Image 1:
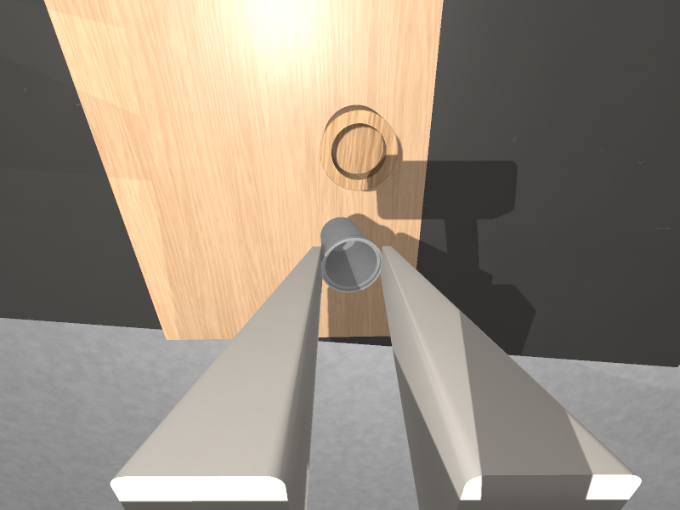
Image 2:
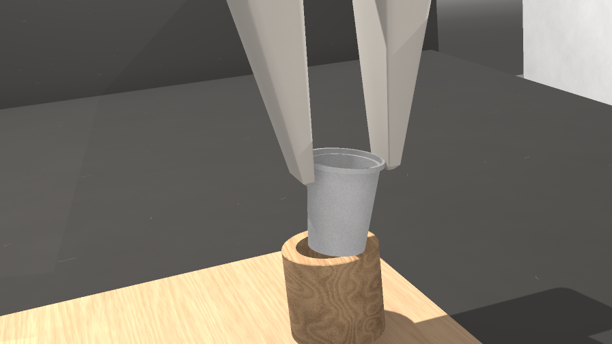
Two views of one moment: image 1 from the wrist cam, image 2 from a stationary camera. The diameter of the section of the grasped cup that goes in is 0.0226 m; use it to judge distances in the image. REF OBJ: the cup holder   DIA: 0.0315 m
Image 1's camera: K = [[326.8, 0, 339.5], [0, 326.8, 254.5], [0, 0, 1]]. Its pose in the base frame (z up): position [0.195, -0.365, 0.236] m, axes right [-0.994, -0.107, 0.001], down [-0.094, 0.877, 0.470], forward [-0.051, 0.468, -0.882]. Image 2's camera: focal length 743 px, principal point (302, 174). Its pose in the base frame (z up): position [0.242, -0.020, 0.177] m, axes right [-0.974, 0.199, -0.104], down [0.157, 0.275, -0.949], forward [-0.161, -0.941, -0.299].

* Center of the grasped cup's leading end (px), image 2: (336, 245)

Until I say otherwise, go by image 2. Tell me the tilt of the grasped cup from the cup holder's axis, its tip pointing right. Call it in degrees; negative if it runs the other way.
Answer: -10

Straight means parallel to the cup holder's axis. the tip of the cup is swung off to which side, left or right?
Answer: left
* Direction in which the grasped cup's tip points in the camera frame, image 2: [-0.07, 0.96, 0.27]
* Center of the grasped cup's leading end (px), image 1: (339, 234)
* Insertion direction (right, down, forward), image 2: [0.10, 0.95, 0.30]
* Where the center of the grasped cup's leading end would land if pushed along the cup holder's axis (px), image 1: (339, 223)
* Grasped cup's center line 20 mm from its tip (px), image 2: (340, 197)

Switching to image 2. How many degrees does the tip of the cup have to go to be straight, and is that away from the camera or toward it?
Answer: 2°, away from the camera

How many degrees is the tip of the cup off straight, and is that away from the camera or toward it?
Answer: 2°, toward the camera
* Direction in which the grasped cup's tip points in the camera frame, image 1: [-0.17, -0.48, 0.86]

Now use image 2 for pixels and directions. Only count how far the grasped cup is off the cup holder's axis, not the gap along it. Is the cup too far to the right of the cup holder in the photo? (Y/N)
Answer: Y
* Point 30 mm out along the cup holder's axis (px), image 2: (323, 182)

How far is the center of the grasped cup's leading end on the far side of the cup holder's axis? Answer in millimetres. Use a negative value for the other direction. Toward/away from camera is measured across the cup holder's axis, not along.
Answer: -44.7

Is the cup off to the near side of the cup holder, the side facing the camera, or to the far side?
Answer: near
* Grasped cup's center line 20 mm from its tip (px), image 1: (346, 251)
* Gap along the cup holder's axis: 18.0 mm
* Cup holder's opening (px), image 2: (329, 244)
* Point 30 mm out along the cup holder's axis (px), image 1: (362, 164)
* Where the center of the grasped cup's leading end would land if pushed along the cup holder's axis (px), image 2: (340, 287)
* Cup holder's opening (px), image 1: (358, 152)
